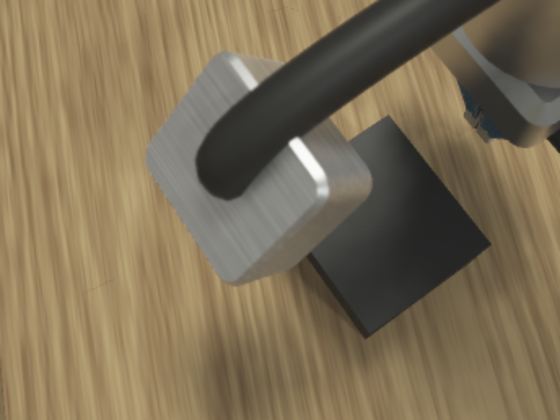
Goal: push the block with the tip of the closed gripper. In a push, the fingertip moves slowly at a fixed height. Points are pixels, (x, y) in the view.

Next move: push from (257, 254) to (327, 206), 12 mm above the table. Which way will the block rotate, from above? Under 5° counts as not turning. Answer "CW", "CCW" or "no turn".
CW
